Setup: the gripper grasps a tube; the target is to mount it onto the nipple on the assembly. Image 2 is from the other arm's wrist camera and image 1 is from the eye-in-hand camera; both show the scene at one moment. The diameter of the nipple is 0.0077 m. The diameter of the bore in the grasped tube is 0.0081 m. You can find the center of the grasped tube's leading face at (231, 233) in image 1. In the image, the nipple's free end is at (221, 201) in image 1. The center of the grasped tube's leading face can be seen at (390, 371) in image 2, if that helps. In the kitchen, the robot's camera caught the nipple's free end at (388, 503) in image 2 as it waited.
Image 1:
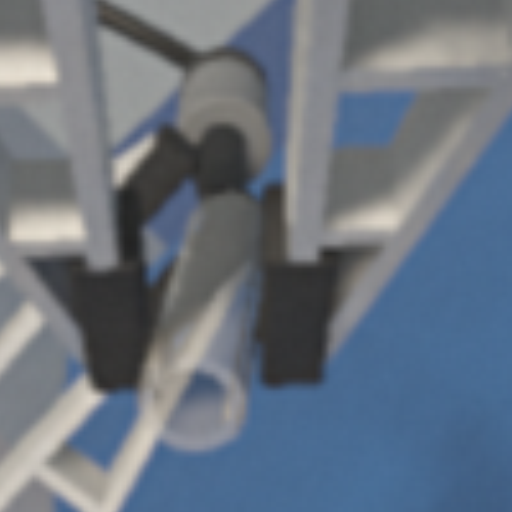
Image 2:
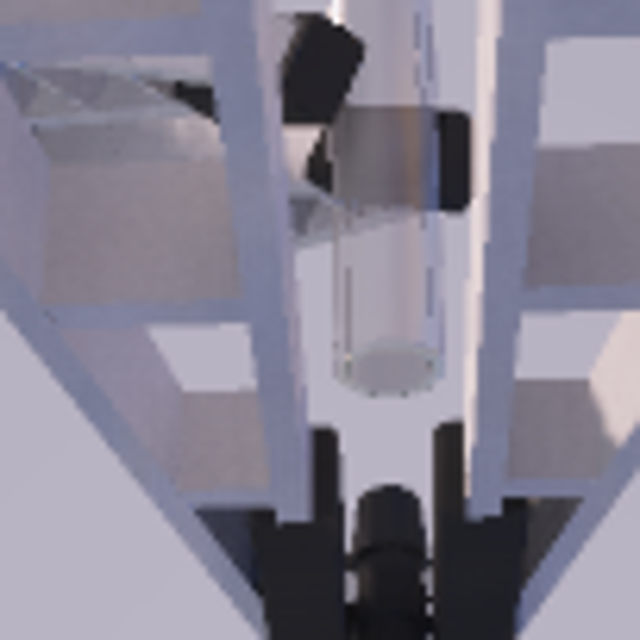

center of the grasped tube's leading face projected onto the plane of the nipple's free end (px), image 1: (231, 194)
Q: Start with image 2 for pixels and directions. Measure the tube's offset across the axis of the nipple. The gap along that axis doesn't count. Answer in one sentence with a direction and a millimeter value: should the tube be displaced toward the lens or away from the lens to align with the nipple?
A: It should be displaced 1.6 mm toward the lens.
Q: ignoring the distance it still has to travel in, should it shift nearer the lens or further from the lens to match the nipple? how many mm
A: nearer the lens, 1.6 mm
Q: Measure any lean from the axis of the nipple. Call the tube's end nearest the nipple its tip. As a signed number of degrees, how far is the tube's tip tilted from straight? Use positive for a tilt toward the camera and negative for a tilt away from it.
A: -8°
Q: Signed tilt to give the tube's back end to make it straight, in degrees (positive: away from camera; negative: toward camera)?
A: +8°
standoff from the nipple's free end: 16.7 mm
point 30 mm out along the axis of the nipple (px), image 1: (219, 277)
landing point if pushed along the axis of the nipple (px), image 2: (393, 512)
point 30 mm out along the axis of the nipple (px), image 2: (384, 255)
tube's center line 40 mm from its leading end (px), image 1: (195, 390)
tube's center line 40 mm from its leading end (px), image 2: (381, 37)
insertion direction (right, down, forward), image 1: [0.05, -0.47, 0.88]
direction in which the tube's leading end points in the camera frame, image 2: [0.01, 0.95, -0.30]
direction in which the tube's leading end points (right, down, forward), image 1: [0.14, -0.55, 0.82]
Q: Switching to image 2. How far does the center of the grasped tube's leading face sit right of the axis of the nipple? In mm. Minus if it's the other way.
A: +0.4
